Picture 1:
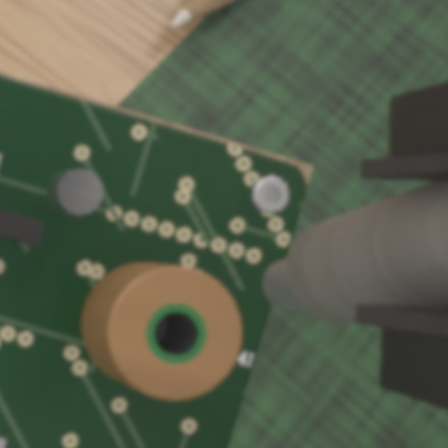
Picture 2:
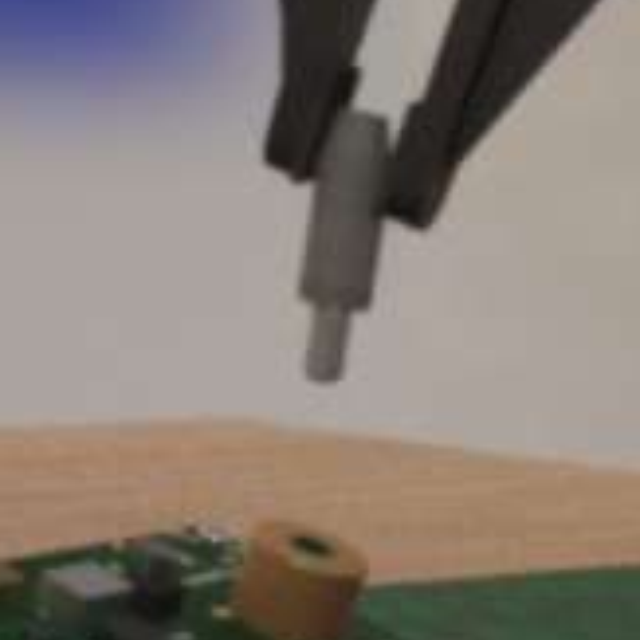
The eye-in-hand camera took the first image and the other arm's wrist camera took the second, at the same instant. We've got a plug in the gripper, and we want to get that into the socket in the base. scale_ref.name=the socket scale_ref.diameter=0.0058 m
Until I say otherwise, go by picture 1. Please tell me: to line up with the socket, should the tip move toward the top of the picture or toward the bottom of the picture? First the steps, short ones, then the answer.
Tip at (284, 286), socket at (176, 333)
Gap along the axis ≈ 22.2 mm
Pushed straight in, it lands at (200, 275)
Its miss has a component of 61.4 px toward the top of the picture
Scale that way ≈ 7.71 px/mm
Offset = 61.4 / 7.71 = 8.0 mm
Final answer: down
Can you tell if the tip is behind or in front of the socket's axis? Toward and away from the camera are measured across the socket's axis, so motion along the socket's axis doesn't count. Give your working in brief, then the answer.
Picture 1: tip at (284, 286), socket at (176, 333)
Picture 2: tip at (321, 380), socket at (312, 546)
Let g be the gap along the axis, d the offset away from picture 1's camera, and s the offset downward in picture 1
s ≈ -8.0 mm
In picture 1 it looks 9.2 mm out along the axis: 0.37 g + 0.93 d + 0.07 s = 9.2
In picture 2 it looks 22.5 mm out along the axis: 0.94 g + 0.31 d - 0.12 s = 22.5
Solving: g = 22.4 mm, d = 1.6 mm
Final answer: behind
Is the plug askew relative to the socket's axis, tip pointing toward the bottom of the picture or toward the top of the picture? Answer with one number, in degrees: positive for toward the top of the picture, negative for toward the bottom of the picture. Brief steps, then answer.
Tip at (284, 286)
20 mm back along its center line: (393, 258)
If it were straight, that would be at (395, 300)
The difference has a component of 41.2 px toward the top of the picture
At about 11.21 px/mm, that's 41.2 / 11.21 = 3.7 mm
Its tail end leans asin(3.7 / 20) = 11° that way, so its tip points toward the bottom of the picture
Final answer: -11
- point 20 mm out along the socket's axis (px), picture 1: (246, 352)
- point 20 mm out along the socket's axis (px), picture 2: (358, 419)
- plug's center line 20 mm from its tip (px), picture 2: (344, 237)
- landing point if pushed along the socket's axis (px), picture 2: (272, 520)
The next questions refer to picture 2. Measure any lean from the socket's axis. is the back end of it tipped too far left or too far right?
left
